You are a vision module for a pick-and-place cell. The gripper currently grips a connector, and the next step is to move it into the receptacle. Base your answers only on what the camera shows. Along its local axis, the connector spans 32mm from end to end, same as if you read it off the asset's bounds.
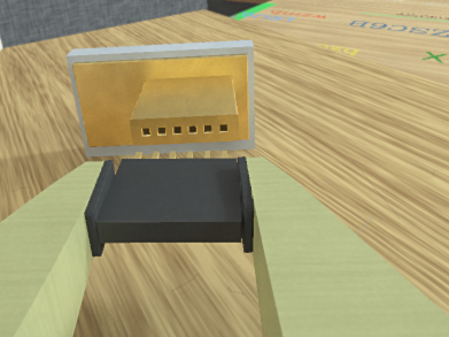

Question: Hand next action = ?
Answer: Tilt the connector's tail end 3 deg away from the viewer, pivoting on its leading end. Then push it straight in.
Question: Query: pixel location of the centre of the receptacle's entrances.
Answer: (184, 130)
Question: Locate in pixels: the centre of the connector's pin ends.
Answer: (181, 153)
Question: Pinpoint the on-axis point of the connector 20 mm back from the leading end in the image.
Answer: (174, 197)
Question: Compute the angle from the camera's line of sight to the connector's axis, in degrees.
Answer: 32 deg
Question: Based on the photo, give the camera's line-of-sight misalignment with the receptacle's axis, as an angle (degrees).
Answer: 31 deg
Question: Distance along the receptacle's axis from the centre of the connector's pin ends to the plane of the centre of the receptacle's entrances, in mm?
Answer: 13.0 mm
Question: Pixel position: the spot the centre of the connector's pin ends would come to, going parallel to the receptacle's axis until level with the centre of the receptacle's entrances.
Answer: (184, 130)
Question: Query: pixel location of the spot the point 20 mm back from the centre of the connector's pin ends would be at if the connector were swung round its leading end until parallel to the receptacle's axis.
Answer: (176, 200)
